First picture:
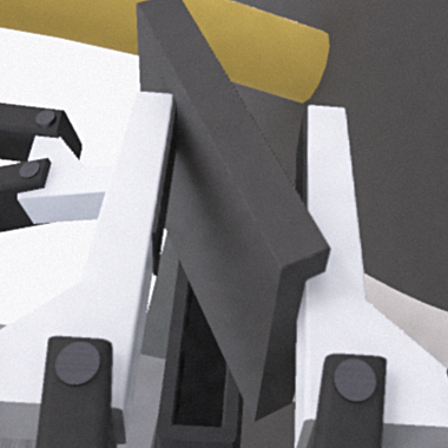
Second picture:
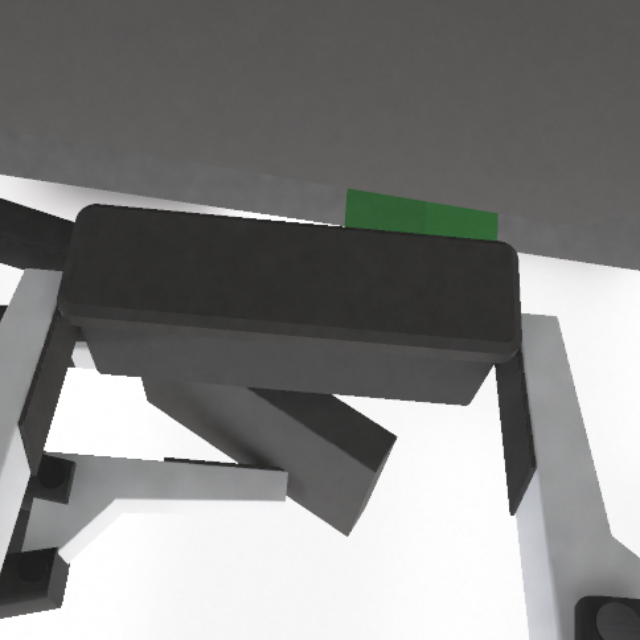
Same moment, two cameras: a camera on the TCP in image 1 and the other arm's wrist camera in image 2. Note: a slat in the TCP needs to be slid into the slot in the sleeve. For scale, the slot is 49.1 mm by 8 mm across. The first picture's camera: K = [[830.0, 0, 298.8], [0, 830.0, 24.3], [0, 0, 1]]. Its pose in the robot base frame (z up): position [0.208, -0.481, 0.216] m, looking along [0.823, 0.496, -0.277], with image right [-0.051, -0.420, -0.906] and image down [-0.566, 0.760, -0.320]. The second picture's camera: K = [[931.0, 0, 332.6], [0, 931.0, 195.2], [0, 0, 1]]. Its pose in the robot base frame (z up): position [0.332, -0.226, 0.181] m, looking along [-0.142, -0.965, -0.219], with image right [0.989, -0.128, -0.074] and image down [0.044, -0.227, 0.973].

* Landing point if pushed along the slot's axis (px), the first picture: (209, 310)
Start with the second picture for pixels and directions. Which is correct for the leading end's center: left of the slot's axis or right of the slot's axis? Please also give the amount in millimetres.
Left, 4.8 mm
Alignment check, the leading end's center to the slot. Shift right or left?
Right
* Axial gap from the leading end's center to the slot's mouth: 10.0 mm
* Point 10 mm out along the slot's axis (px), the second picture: (286, 372)
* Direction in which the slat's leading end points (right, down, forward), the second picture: [0.08, -0.52, -0.85]
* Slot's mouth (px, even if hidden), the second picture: (288, 348)
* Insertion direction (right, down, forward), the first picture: [-0.10, 0.71, 0.69]
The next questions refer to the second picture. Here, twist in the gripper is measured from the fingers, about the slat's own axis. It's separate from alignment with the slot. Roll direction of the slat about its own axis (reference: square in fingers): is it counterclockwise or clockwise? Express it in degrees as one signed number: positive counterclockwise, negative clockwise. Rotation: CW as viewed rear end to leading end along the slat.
29
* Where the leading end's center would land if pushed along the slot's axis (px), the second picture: (256, 345)
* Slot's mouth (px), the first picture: (211, 285)
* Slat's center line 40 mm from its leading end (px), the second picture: (254, 444)
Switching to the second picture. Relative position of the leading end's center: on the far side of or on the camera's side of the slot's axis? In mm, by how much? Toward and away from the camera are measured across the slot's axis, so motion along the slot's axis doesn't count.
Far side, 0.3 mm
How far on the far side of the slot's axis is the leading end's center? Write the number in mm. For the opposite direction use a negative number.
0.3
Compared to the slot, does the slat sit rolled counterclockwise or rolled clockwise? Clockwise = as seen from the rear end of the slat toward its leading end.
Counterclockwise
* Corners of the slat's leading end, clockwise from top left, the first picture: (143, 182), (176, 171), (292, 403), (254, 422)
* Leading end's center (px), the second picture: (255, 369)
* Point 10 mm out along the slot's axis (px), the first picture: (213, 257)
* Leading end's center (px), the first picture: (211, 283)
